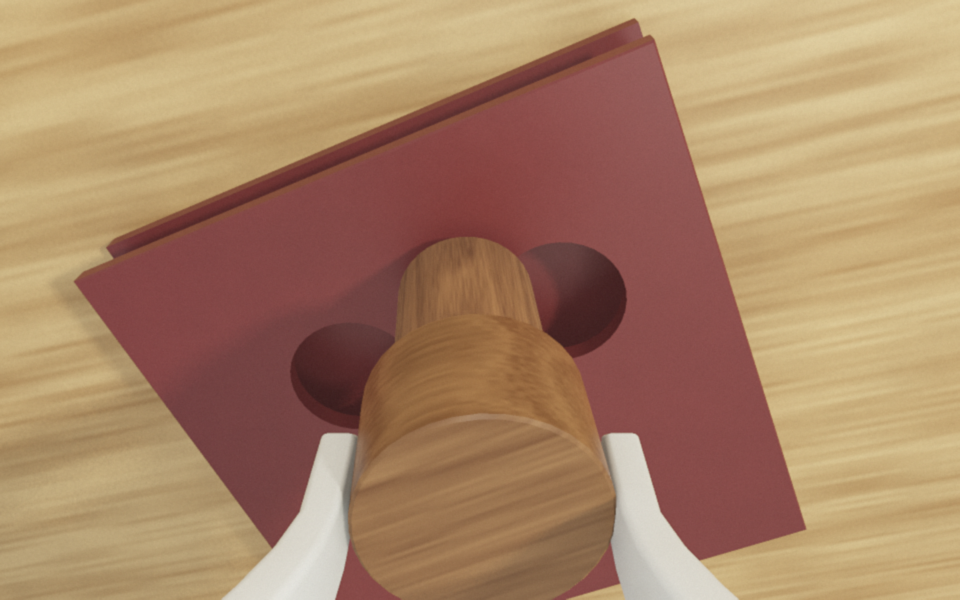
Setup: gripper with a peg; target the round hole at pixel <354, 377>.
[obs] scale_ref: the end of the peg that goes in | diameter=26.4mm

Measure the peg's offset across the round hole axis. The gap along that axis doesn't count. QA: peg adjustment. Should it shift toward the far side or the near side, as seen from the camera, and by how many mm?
Far side, 25.1 mm
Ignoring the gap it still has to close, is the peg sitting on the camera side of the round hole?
Yes
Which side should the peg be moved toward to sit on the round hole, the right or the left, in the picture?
left
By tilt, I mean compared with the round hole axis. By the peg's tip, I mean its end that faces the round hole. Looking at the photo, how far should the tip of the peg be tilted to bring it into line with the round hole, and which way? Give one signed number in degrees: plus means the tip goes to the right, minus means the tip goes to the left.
3°
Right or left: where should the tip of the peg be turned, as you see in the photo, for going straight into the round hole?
right
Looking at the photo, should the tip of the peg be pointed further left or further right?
It should be pointed further right.
